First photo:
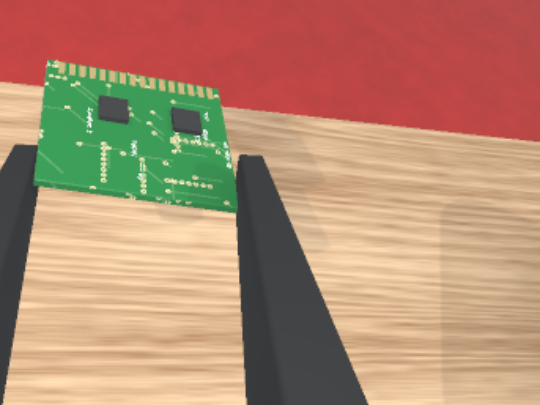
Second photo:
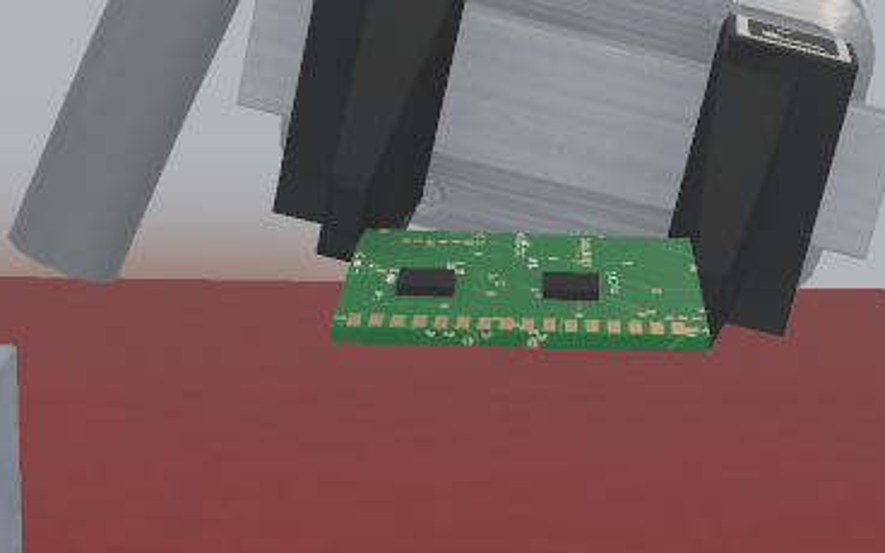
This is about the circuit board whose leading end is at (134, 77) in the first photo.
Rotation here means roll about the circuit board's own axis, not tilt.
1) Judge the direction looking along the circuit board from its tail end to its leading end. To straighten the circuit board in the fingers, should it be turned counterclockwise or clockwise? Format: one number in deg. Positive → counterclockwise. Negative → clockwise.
11.4

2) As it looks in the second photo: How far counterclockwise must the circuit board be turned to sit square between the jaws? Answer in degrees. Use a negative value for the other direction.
-11.4
